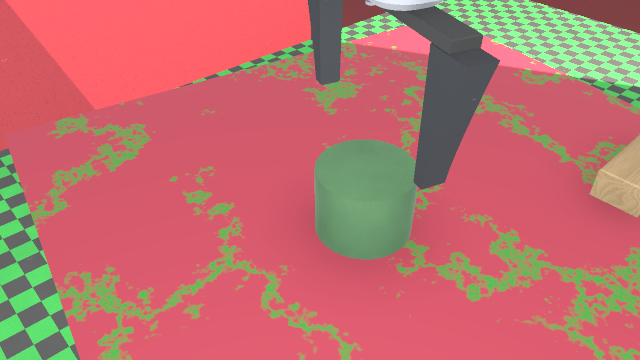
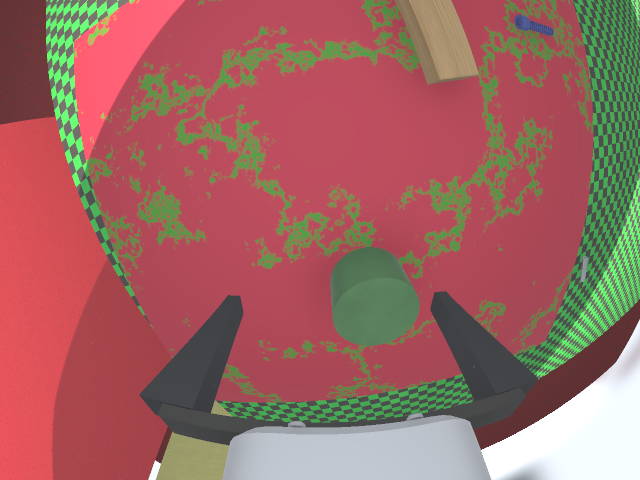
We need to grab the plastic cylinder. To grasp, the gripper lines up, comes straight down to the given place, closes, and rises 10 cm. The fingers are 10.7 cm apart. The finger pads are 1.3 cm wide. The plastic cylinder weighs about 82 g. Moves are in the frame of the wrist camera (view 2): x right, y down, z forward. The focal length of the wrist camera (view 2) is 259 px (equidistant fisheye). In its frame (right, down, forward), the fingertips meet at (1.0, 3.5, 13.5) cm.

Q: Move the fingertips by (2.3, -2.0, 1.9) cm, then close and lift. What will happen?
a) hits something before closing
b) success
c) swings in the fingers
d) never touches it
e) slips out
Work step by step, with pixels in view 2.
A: Open fingertips: (287, 264) and (452, 261)
Their height above the table: 2.2 cm
Way in: clear.
The fingers overlap it by 1.7 cm from their tips.
They meet a corner or a slope.
That's too steep for friction to hold.
Answer: e
